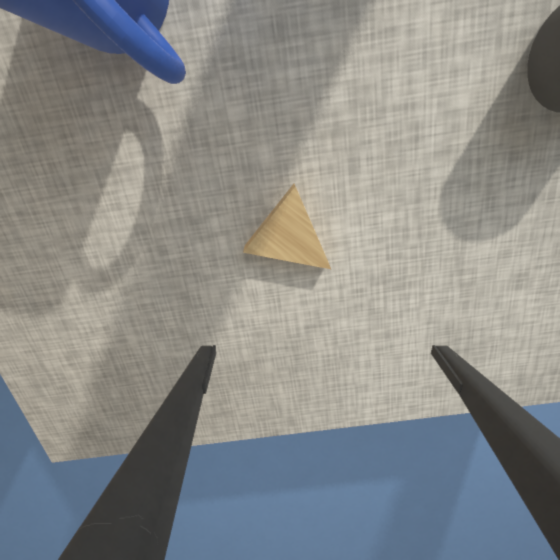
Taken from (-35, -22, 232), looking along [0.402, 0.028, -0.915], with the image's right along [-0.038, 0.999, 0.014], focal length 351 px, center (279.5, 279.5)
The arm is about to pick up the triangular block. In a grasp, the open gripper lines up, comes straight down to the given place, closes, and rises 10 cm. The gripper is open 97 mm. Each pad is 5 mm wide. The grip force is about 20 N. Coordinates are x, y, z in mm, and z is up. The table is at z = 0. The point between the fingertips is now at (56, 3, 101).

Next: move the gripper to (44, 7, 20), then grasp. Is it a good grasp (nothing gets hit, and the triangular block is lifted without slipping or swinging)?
No.

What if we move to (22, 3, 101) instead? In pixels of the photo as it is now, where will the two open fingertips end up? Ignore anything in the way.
(213, 278) and (448, 278)

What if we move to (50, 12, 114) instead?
(233, 354) and (470, 354)
